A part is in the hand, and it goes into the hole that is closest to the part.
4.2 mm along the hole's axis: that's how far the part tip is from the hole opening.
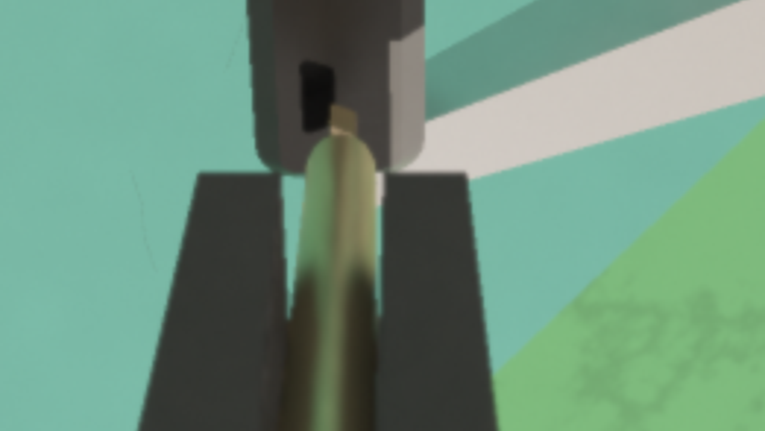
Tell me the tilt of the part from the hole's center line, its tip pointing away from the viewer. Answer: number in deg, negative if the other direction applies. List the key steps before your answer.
Tip at [342, 136]
30 mm back along its center line: [328, 420]
If it were straight, that would be at [363, 428]
The difference has a component of 10.1 px toward the viewer
At about 11.29 px/mm, that's 10.1 / 11.29 = 0.9 mm
Its back end leans asin(0.9 / 30) = 2° that way, so its tip points away from the viewer
Final answer: 2
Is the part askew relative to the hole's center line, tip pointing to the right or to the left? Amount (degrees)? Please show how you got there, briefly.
Tip at [342, 136]
30 mm back along its center line: [328, 420]
If it were straight, that would be at [363, 428]
The difference has a component of 34.2 px to the left
At about 15.98 px/mm, that's 34.2 / 15.98 = 2.1 mm
Its back end leans asin(2.1 / 30) = 4° that way, so its tip points to the right
Final answer: 4° right
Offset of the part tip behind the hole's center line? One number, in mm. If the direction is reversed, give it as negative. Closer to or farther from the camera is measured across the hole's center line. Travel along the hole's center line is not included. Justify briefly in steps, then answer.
Tip at [342, 136], hole at [318, 96]
Gap along the axis ≈ 4.2 mm
Pushed straight in, it lands at [340, 102]
Its miss has a component of 6.9 px away from the viewer
Scale that way ≈ 10.64 px/mm
Offset = 6.9 / 10.64 = 0.6 mm
Final answer: 0.6
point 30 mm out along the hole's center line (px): [333, 376]
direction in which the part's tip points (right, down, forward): [0.00, -0.59, 0.81]
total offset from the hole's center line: 1.8 mm
